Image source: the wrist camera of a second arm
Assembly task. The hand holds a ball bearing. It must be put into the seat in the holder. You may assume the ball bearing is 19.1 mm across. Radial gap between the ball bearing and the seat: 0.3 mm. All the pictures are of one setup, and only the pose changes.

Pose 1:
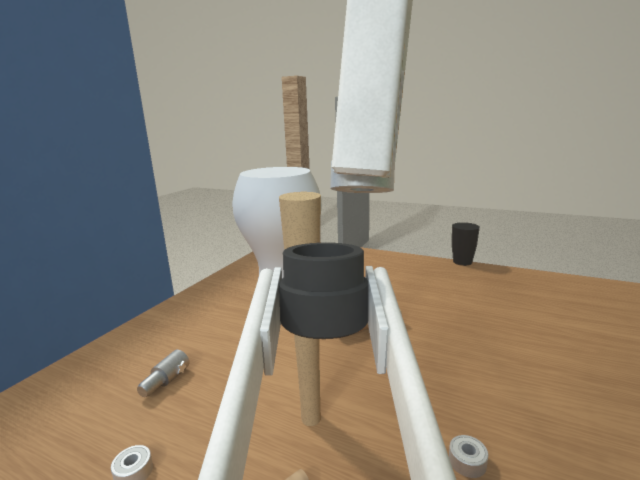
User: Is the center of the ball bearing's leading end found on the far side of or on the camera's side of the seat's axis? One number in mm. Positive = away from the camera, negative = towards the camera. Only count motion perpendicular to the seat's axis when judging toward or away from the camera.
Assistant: -3.0
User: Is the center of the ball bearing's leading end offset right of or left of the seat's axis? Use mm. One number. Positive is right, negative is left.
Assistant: 12.0
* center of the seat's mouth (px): x=323, y=250
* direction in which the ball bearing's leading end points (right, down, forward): [-0.04, 1.00, 0.01]

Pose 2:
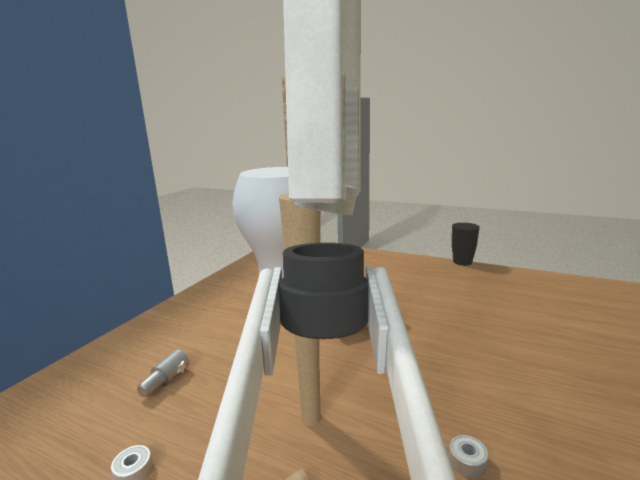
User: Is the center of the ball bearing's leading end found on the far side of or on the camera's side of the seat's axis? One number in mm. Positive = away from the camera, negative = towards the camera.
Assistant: 2.4
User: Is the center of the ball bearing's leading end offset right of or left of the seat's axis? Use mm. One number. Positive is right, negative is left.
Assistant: 0.2
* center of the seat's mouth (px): x=323, y=250
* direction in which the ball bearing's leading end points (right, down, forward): [-0.19, 0.97, 0.17]

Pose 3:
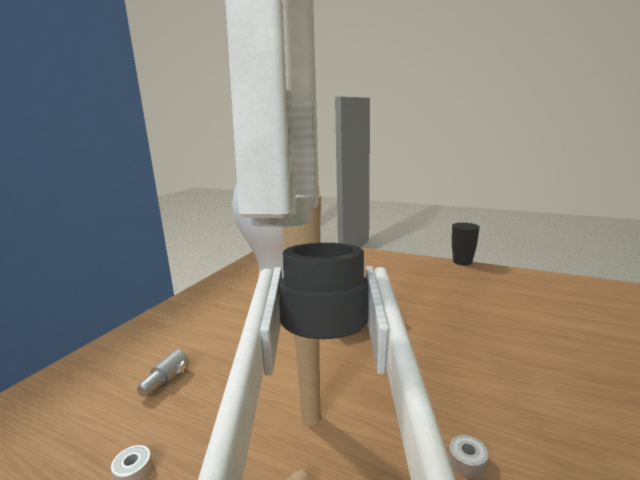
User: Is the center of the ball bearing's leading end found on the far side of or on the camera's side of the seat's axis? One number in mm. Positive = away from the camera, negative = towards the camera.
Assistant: 3.3
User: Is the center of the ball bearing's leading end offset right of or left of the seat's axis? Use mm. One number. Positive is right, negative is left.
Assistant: -13.3
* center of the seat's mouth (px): x=323, y=250
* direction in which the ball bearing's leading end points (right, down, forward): [0.03, 0.99, 0.17]

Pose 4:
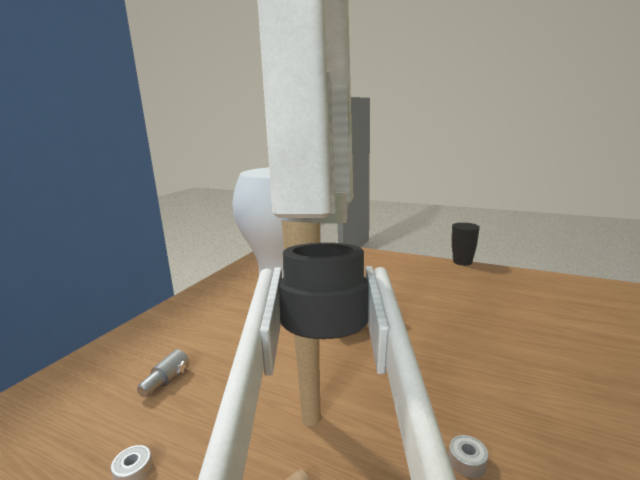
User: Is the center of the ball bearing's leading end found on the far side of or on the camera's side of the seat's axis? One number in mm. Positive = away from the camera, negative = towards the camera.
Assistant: -9.3
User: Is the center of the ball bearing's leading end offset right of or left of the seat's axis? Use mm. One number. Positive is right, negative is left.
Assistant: -2.8
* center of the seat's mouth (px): x=323, y=250
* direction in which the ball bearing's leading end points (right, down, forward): [-0.04, 0.99, 0.10]

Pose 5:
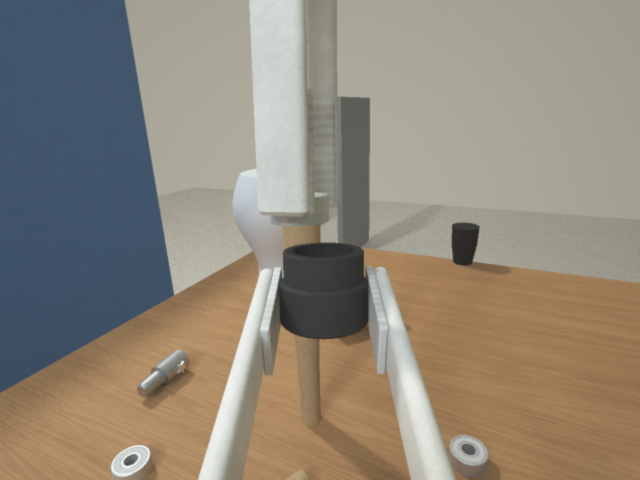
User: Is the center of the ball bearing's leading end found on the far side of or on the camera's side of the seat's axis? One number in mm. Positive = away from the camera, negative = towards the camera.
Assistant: 3.8
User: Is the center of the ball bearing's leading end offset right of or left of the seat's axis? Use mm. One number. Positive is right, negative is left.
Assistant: -7.3
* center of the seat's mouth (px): x=323, y=250
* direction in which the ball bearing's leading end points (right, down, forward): [0.03, 0.98, 0.22]

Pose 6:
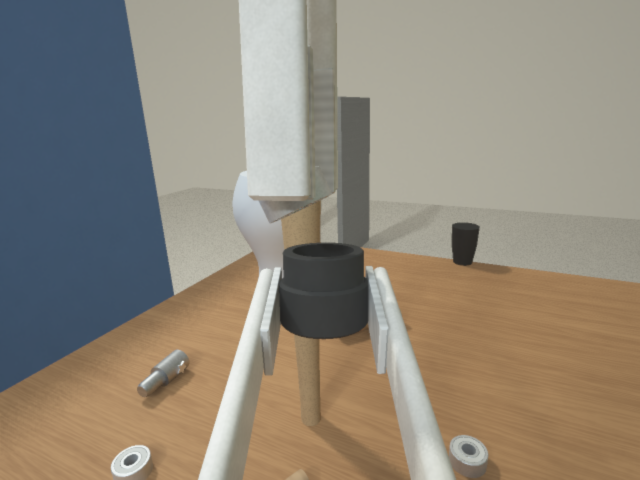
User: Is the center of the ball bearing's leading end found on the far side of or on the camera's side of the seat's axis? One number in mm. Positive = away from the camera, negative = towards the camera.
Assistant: -14.0
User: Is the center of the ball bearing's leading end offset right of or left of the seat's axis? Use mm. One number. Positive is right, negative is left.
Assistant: -6.4
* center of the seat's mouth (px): x=323, y=250
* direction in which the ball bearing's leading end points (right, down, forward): [0.43, 0.90, 0.05]
